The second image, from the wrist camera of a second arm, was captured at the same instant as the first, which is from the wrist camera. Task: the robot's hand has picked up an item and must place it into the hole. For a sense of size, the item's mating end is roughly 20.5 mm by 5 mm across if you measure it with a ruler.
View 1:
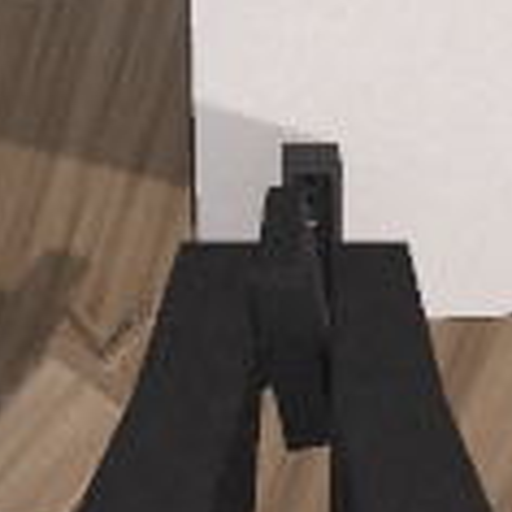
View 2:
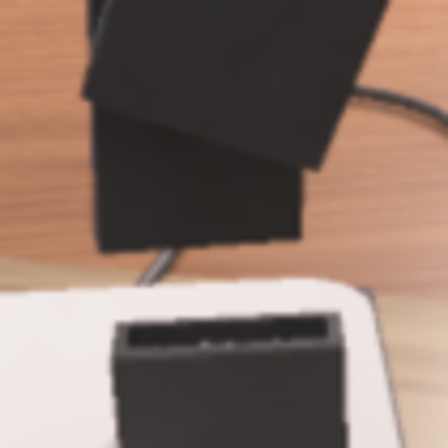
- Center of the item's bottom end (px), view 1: (298, 254)
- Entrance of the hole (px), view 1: (312, 242)
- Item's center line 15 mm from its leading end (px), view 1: (295, 302)
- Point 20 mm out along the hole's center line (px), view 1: (315, 292)
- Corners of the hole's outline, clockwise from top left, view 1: (292, 173), (330, 173), (331, 309), (293, 309)
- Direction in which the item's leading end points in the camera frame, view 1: [0.01, -0.27, 0.96]
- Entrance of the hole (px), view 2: (227, 332)
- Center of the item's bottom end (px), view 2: (198, 239)
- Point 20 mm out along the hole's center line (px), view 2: (217, 154)
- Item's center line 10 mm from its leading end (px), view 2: (198, 147)
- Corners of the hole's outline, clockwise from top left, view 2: (128, 325), (326, 315), (330, 339), (124, 349)
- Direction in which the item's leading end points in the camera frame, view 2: [-0.05, 0.89, 0.44]
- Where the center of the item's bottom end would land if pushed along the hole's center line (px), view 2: (205, 342)
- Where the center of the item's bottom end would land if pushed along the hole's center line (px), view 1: (297, 227)

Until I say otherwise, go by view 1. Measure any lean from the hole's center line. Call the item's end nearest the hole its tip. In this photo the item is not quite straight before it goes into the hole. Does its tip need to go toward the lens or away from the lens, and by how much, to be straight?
Away from the lens, 3.5°

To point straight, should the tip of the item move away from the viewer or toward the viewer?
away

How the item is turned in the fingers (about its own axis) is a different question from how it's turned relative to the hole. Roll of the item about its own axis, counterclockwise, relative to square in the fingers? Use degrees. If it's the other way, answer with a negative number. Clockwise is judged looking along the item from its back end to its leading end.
10.3

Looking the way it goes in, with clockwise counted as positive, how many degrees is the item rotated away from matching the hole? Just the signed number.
-10.3

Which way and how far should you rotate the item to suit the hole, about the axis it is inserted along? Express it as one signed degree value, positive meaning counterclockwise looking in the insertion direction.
-10.3°

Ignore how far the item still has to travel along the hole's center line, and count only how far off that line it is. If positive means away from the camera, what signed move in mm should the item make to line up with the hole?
+2.4 mm

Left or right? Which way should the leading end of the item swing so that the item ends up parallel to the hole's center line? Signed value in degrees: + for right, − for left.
-2.0

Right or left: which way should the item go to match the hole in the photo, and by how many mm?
Right, 2.0 mm

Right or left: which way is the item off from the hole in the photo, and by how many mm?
Left, 2.0 mm
